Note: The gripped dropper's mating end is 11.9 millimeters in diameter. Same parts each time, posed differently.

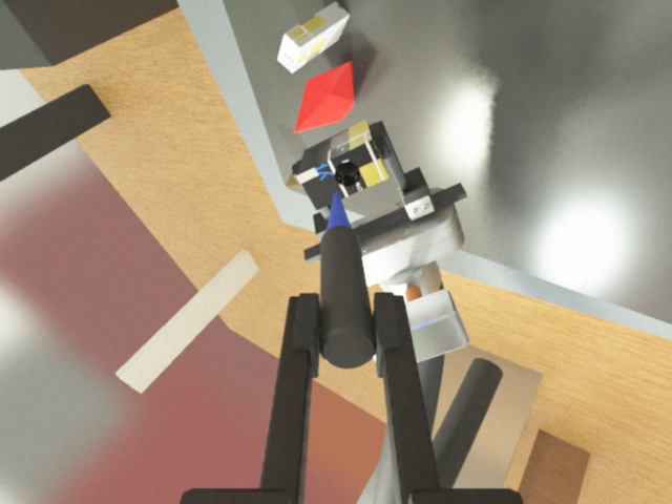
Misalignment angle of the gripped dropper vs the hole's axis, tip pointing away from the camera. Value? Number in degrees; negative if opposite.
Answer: 0
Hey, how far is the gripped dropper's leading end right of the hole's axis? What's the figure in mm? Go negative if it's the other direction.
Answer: -5.7
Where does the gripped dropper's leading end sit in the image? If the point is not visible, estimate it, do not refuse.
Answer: (336, 193)

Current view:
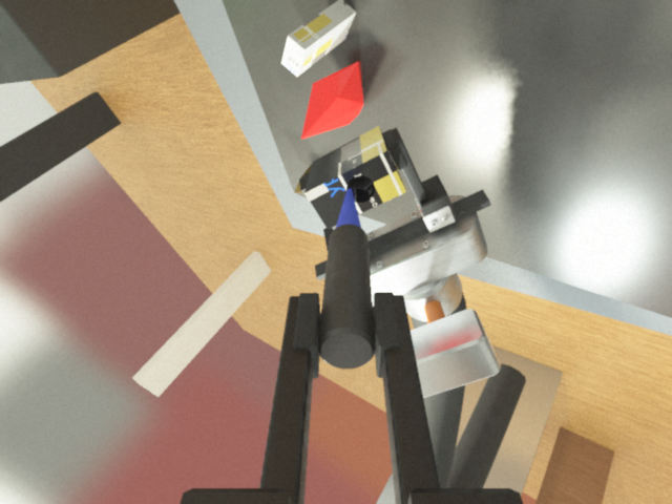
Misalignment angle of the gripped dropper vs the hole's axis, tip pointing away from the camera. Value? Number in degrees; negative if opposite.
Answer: 0
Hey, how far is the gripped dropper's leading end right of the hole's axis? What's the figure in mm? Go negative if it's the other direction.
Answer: -5.4
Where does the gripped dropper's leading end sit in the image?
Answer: (349, 190)

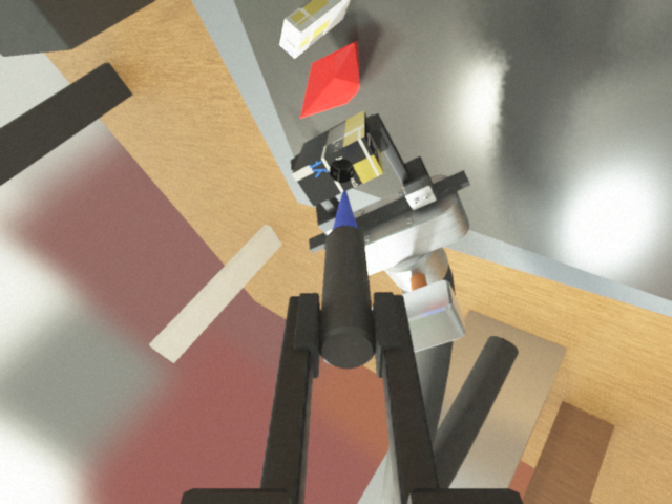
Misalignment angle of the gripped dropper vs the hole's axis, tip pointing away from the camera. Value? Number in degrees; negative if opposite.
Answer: +5
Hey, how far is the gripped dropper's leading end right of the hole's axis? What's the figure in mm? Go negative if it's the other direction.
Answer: +2.5
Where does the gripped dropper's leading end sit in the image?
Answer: (344, 192)
